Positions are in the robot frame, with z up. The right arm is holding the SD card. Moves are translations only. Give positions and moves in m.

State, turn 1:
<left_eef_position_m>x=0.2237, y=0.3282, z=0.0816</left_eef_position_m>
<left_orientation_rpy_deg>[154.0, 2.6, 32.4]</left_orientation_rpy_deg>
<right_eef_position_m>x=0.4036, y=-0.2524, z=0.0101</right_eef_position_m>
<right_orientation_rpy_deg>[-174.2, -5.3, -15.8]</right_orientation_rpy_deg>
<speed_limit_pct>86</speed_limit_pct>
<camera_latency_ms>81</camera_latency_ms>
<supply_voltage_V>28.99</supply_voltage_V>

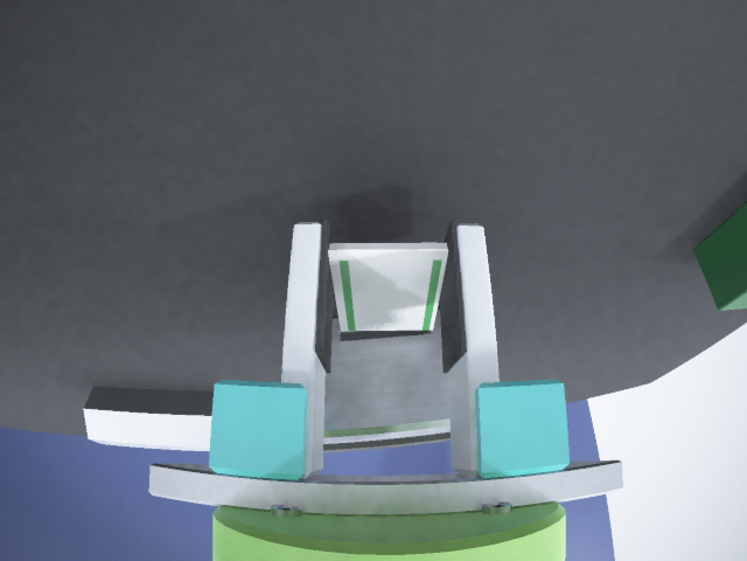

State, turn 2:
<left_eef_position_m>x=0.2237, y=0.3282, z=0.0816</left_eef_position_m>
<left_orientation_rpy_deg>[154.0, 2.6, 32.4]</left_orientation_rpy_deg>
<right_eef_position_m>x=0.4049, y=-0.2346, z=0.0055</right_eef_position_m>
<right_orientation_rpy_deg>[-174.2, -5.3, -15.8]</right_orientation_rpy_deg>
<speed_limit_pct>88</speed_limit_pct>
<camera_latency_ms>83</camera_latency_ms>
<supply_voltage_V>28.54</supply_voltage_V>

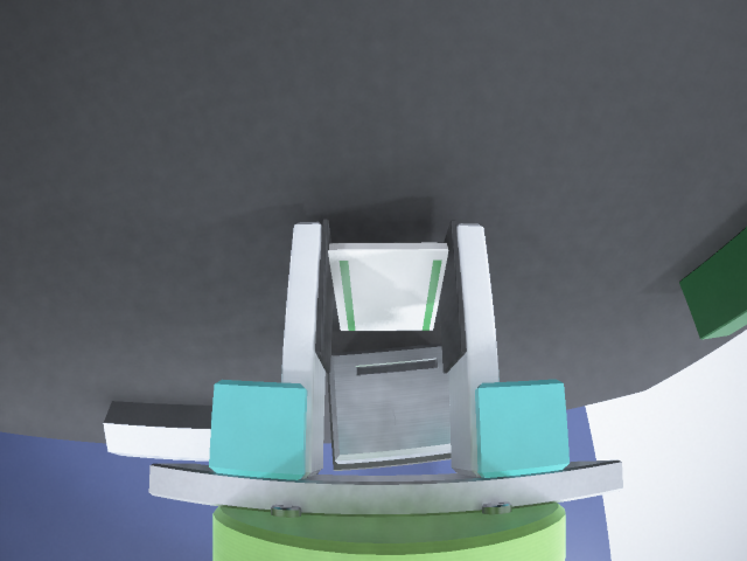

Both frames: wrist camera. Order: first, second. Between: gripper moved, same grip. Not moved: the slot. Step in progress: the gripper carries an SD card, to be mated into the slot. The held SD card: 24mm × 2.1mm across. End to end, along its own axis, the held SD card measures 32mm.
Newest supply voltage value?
28.54 V
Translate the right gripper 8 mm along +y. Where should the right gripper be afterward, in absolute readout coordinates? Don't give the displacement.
x=0.4049, y=-0.2266, z=0.0055
